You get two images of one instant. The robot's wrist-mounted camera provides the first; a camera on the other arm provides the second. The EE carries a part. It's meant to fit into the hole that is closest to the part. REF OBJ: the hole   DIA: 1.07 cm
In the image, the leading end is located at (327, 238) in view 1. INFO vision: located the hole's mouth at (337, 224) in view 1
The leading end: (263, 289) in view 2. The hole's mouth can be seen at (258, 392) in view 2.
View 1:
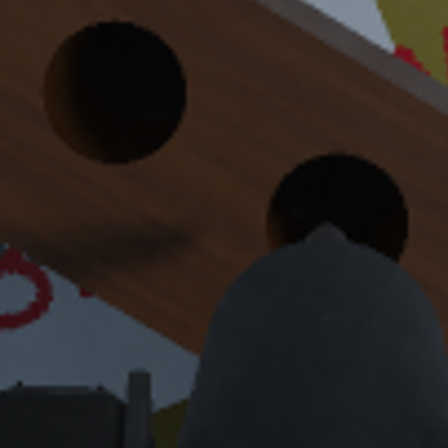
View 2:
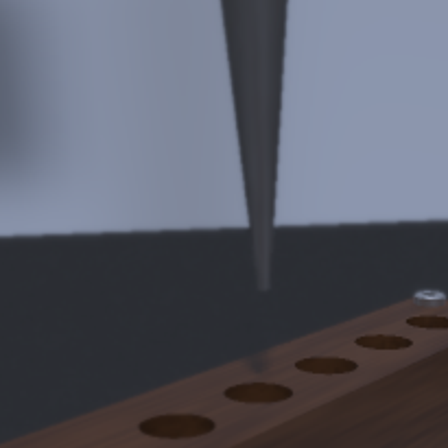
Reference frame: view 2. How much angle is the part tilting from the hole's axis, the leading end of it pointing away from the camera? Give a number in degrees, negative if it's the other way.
-0.7
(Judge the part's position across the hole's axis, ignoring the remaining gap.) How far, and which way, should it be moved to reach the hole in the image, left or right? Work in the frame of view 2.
1 mm left
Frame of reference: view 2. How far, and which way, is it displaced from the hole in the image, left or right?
1 mm right
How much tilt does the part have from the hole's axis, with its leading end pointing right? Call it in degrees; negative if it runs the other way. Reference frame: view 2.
1.4
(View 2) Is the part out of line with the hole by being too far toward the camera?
No
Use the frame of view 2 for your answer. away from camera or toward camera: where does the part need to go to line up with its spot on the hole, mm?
toward camera, 1 mm
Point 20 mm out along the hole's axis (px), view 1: (340, 258)
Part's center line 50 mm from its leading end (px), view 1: (324, 380)
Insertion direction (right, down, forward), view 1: [-0.03, -0.07, 1.00]
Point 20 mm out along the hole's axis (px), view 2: (257, 260)
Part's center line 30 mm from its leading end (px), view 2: (256, 65)
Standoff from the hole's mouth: 16 mm
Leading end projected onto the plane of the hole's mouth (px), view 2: (264, 391)
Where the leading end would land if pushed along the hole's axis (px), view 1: (326, 213)
